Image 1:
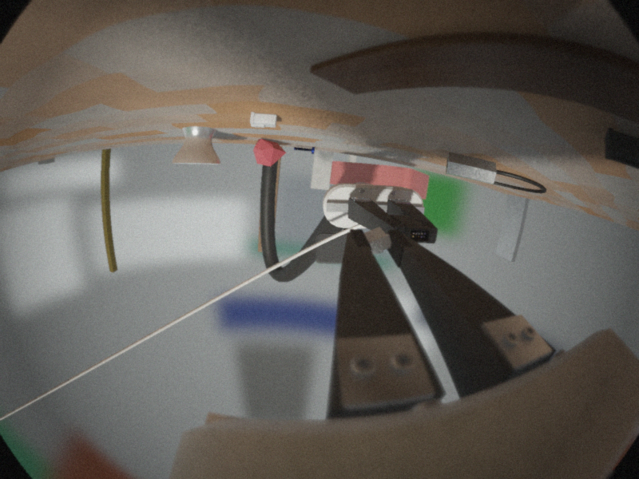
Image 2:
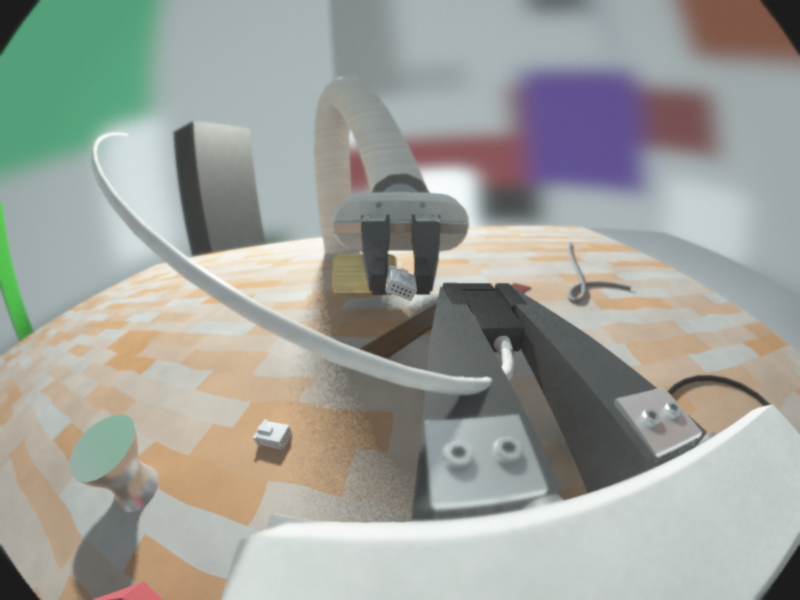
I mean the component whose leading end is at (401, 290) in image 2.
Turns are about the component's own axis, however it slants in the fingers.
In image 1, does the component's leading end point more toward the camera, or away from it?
away

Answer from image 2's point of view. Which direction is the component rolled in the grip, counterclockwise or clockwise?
clockwise

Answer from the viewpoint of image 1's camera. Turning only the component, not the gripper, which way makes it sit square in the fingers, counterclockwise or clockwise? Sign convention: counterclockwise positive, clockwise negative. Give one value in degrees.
-23

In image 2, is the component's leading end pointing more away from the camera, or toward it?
toward

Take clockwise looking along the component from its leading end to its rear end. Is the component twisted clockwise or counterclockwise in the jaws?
clockwise

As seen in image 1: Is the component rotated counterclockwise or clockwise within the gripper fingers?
counterclockwise
